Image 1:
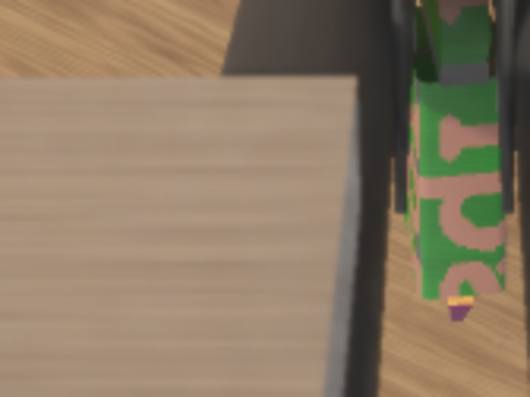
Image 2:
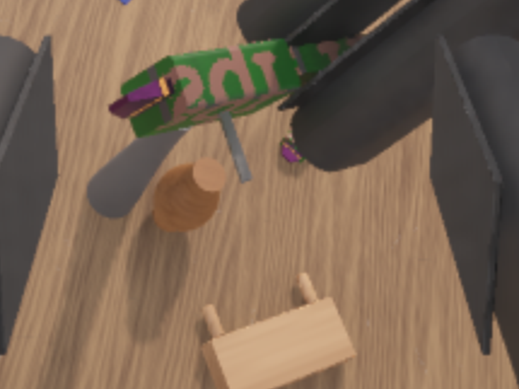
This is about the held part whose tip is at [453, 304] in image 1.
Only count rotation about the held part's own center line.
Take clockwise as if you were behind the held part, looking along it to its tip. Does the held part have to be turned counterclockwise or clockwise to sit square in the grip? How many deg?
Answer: clockwise, 8 degrees
